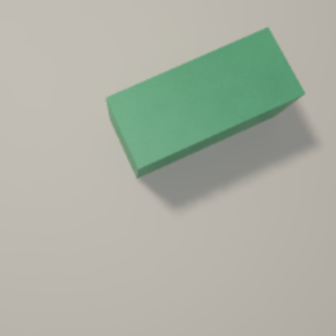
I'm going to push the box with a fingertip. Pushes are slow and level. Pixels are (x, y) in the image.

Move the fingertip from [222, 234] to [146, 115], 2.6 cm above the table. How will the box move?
It slides, and turns clockwise by about 35° (seen from above).

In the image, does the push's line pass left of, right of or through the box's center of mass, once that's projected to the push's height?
Left of it

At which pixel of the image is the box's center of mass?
[198, 107]

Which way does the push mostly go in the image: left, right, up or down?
up
